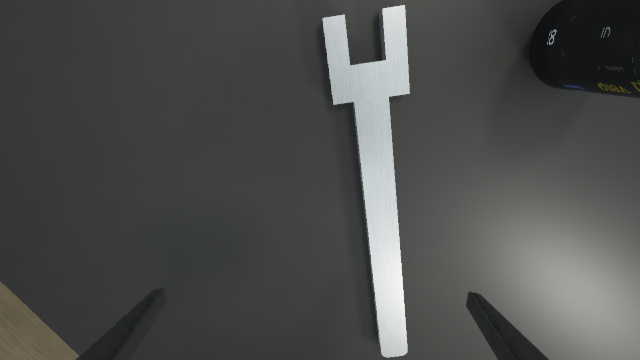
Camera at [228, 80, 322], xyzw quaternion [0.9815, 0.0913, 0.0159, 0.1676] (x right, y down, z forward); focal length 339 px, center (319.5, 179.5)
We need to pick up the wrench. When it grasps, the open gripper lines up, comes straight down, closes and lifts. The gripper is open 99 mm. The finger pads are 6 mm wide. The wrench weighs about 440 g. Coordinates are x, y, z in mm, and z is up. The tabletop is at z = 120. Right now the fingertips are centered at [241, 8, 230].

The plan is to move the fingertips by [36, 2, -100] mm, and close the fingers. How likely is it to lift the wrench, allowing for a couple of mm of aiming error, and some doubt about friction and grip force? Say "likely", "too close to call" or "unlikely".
too close to call
